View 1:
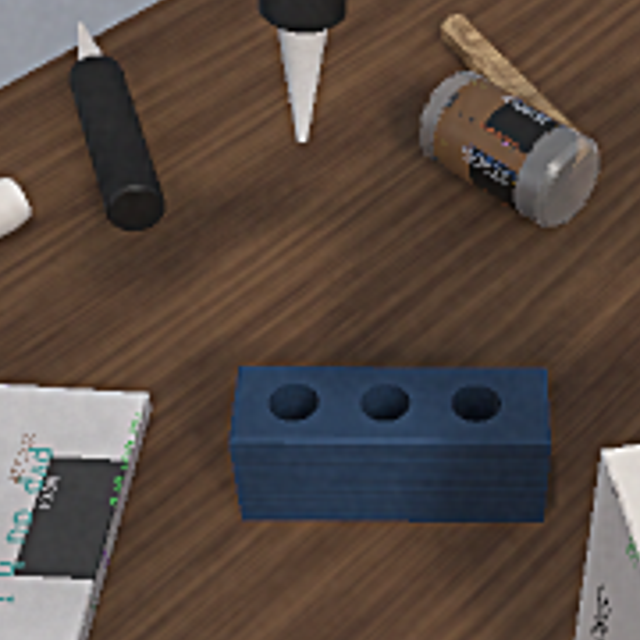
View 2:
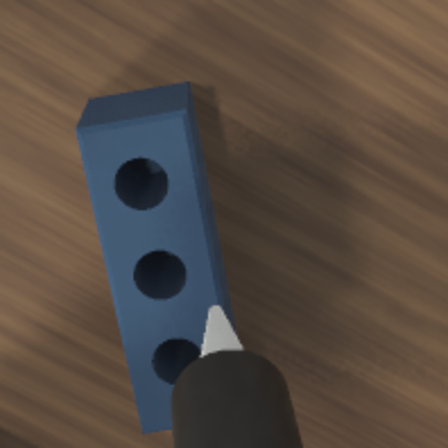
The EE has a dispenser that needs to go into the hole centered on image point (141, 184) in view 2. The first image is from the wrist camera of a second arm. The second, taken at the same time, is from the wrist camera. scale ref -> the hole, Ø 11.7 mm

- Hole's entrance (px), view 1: (293, 402)
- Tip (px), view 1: (302, 139)
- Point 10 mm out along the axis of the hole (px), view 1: (290, 372)
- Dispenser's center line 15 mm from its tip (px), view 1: (302, 74)
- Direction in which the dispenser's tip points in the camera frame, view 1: [-0.11, 0.67, 0.73]
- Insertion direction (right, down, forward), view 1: [-0.04, 0.63, 0.77]
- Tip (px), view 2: (215, 310)
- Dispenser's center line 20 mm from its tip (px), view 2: (224, 369)
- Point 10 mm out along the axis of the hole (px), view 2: (138, 197)
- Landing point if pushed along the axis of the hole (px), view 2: (214, 196)
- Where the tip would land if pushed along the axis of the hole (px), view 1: (321, 355)

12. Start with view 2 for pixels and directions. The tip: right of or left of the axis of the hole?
Right

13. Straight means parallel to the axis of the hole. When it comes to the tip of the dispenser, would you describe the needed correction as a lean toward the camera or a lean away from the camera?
Away

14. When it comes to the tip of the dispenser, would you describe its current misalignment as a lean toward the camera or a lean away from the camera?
Toward
